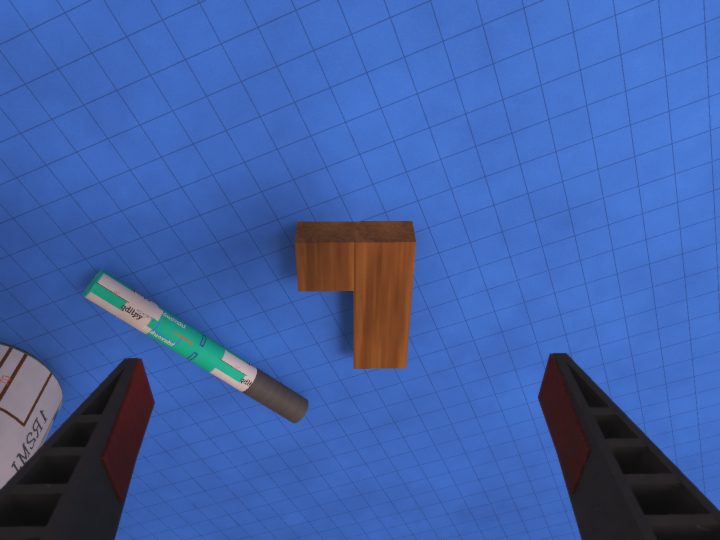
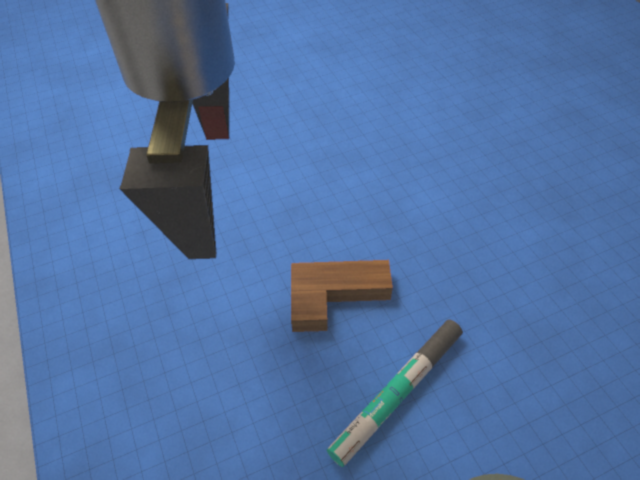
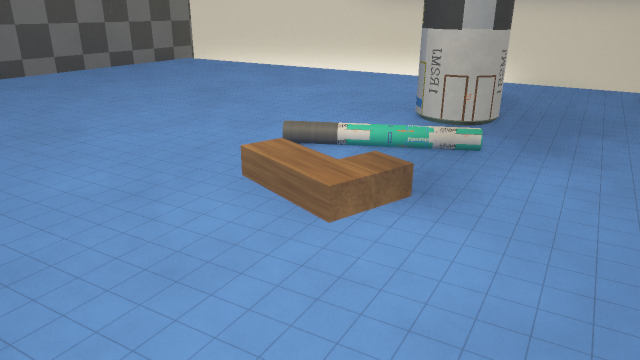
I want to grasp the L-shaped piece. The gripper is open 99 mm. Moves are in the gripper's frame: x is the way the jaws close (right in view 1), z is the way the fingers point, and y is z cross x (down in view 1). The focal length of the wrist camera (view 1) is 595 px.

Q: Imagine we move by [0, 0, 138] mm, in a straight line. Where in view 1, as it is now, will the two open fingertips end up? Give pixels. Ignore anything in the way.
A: [231, 143] and [458, 143]

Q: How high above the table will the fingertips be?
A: 6 mm

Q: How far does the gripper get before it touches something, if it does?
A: All the way
